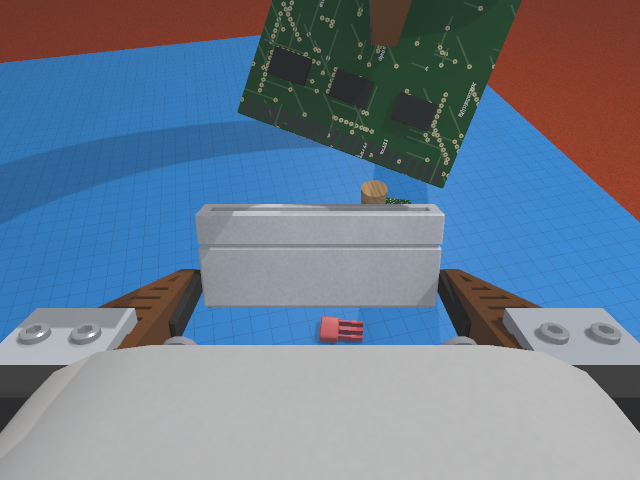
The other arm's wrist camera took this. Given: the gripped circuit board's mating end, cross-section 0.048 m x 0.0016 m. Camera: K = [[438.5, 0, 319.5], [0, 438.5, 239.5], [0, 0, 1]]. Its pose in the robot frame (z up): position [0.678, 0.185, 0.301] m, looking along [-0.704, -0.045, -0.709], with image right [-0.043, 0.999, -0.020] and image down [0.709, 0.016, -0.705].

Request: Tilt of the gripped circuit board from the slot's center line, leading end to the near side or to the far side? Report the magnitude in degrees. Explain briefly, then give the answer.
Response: If it were straight, the gripped circuit board would be seen about 82° from end-on
It's seen about 91° from end-on
Its back end leans 91 - 82 = 9° to the far side, so its leading end points to the near side
So: near side, 9°
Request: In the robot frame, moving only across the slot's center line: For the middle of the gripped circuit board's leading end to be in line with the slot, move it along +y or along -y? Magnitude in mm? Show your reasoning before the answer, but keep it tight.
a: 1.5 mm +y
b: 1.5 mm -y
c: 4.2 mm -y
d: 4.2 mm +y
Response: Move right ≈ -4.2 mm, along [-0.02, 1.00, -0.01]
Move to the far side ≈ -0.4 mm, along [-0.90, -0.03, -0.43]
y: -4.2 × 1.0 + -0.4 × -0.03 = -4.2 mm
So: c
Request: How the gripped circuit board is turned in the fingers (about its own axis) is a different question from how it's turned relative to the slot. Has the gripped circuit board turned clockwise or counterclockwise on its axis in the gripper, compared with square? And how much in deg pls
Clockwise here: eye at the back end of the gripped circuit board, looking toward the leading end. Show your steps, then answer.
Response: Across its leading end, its midline runs from [239, 113] to [440, 188]
Square in the fingers, that would run from [235, 111] to [434, 186]
So it's rolled about 12° clockwise
So: clockwise, 12°
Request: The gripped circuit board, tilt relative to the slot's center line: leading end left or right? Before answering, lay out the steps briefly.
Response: Leading end at [339, 150]
20 mm back along its center line: [372, 59]
If it were straight, that would be at [340, 51]
The difference has a component of 32.6 px right
At about 4.82 px/mm, that's 32.6 / 4.82 = 6.8 mm
Its back end leans asin(6.8 / 20) = 20° that way, so its leading end points left
So: left
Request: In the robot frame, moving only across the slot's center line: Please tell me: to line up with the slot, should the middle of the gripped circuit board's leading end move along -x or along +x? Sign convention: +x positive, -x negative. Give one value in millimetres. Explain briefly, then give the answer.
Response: Move right ≈ -4.2 mm, along [-0.02, 1.00, -0.01]
Move to the far side ≈ -0.4 mm, along [-0.90, -0.03, -0.43]
x: -4.2 × -0.02 + -0.4 × -0.9 = 0.4 mm
So: 0.4
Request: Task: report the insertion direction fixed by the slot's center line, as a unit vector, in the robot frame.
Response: [0.43, 0.00, -0.90]
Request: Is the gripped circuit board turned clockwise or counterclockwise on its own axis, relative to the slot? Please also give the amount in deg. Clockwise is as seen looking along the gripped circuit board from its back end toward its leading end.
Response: clockwise, 7°
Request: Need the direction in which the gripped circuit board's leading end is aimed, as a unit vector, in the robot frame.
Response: [0.53, -0.34, -0.78]
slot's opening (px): [319, 208]
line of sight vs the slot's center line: 74°
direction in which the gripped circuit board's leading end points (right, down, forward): [-0.34, 0.92, 0.19]
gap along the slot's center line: 13.1 mm
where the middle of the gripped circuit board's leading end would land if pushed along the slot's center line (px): [338, 208]
